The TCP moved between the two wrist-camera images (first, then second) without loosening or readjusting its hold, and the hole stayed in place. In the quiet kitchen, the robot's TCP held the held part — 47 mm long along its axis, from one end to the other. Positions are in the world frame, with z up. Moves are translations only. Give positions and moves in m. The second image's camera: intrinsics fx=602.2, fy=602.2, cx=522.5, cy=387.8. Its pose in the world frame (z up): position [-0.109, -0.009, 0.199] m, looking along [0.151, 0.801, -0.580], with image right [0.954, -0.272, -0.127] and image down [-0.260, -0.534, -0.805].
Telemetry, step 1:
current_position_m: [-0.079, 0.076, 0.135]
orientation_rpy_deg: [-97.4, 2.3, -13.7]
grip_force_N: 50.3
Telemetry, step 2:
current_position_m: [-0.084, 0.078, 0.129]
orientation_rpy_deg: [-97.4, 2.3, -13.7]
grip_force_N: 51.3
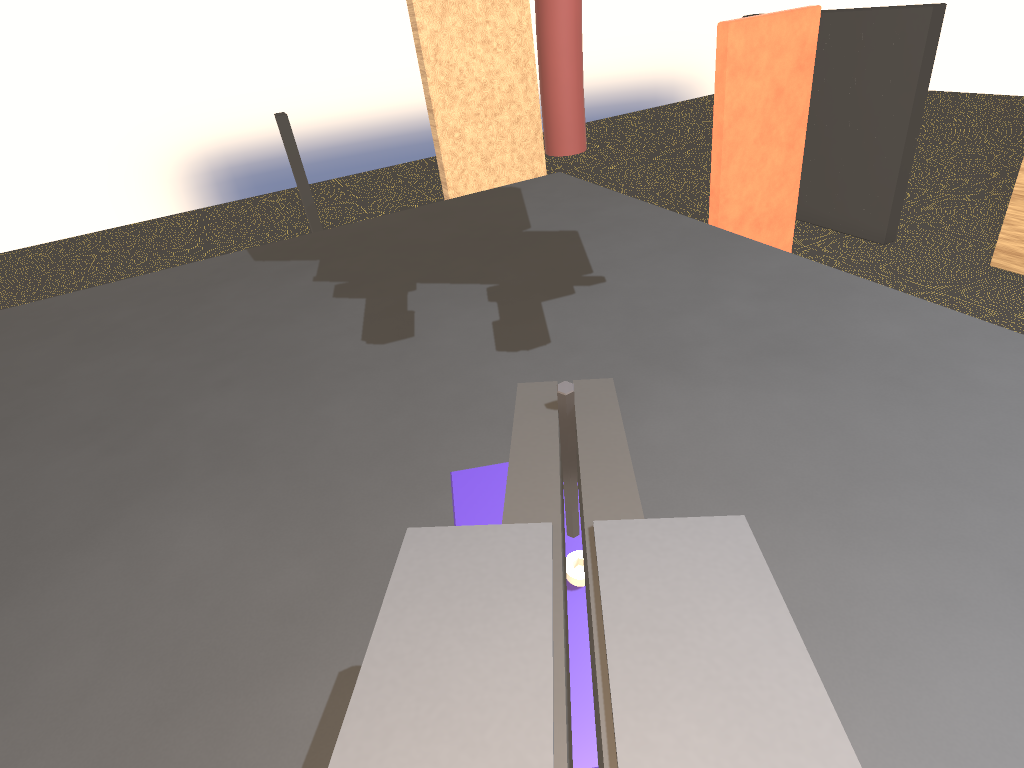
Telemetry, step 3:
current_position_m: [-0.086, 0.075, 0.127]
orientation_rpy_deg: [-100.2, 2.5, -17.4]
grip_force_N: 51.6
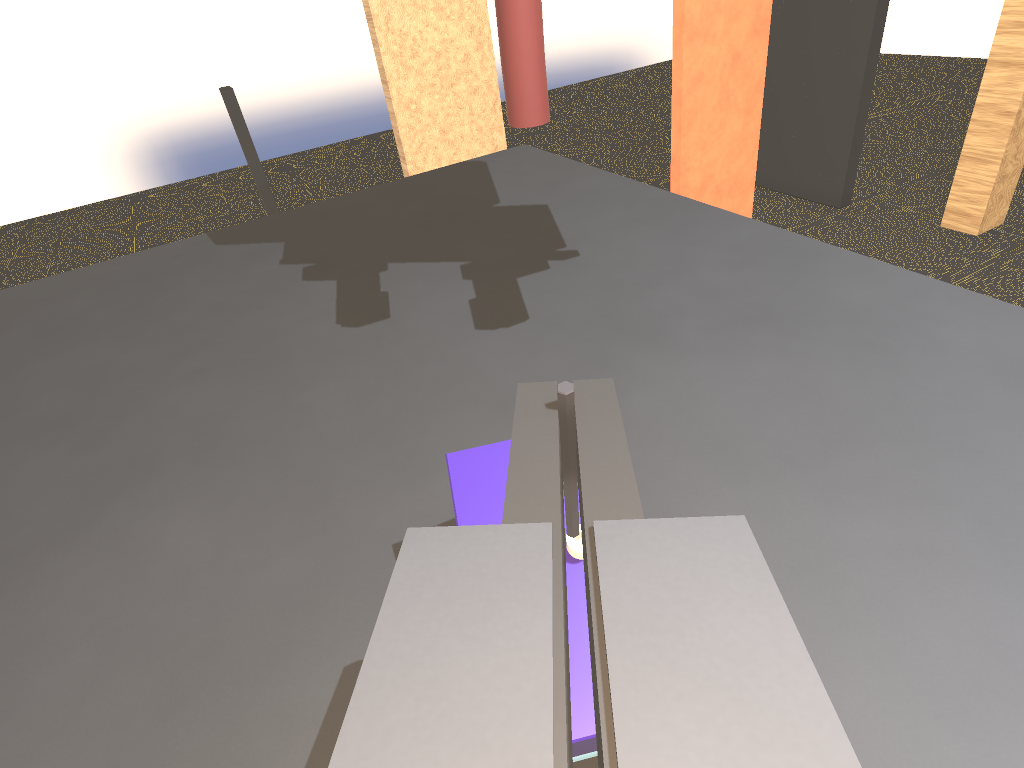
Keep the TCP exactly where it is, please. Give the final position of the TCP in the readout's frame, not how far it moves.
[-0.086, 0.075, 0.127]
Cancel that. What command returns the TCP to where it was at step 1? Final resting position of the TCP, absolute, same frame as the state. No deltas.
[-0.079, 0.076, 0.135]
